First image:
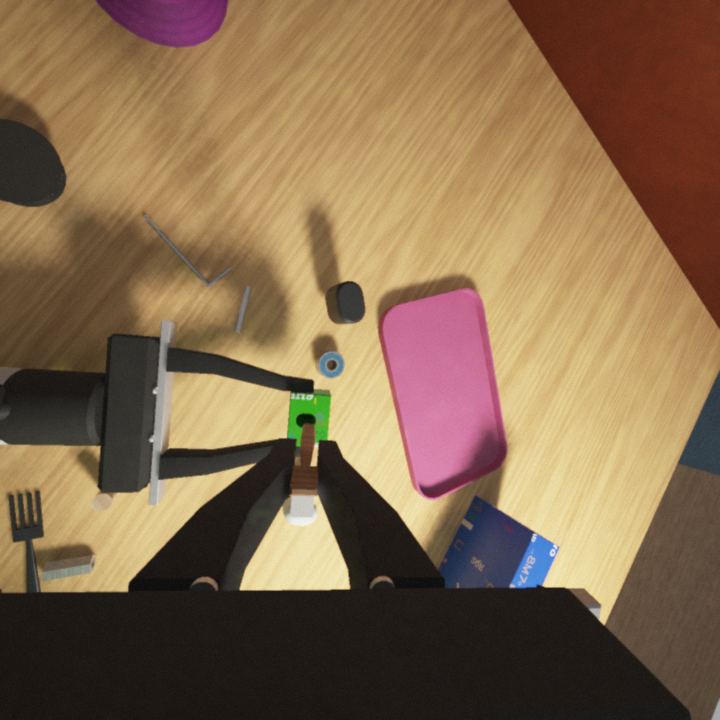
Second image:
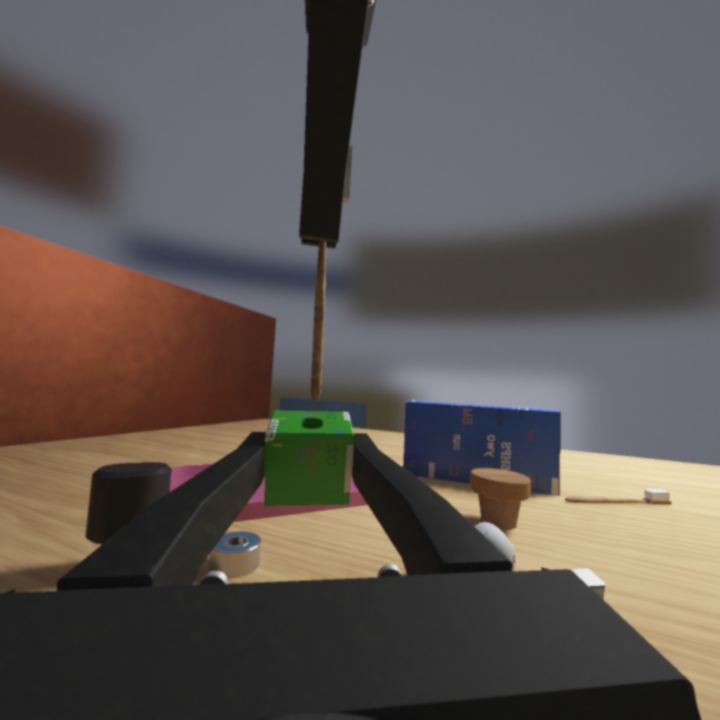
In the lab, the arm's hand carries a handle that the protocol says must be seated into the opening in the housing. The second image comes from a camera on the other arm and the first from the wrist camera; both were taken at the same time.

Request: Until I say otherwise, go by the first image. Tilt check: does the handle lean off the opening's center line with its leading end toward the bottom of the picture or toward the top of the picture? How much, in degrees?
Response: 0.0°
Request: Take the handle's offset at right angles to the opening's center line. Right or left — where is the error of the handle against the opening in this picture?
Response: Right
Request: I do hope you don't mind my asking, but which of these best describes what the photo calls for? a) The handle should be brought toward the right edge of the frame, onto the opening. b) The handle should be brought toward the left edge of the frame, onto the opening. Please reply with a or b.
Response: b
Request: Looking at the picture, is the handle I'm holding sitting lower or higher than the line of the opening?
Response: lower
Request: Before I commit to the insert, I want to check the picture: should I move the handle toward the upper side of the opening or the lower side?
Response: Move it toward the upper side in the picture.
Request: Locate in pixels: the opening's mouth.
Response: (305, 420)
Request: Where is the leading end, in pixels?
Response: (309, 426)
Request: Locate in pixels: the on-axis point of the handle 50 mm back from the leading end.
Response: (307, 444)
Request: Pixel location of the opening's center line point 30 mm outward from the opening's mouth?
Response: (304, 429)
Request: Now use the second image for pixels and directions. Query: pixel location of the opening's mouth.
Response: (311, 422)
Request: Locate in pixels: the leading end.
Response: (315, 399)
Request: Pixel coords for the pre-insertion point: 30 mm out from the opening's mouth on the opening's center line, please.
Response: (314, 364)
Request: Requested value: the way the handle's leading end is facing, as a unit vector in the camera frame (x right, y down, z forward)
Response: [-0.07, 0.98, 0.18]
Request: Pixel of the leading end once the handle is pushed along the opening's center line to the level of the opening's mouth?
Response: (314, 421)
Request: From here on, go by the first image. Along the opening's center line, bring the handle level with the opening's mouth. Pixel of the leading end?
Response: (309, 422)
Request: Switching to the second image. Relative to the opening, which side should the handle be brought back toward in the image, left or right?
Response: Left
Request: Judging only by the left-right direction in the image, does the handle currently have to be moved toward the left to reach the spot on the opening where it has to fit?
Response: Yes
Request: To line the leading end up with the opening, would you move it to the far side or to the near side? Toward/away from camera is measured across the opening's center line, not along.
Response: Near side
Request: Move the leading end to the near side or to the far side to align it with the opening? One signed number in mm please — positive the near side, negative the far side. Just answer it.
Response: 2.7
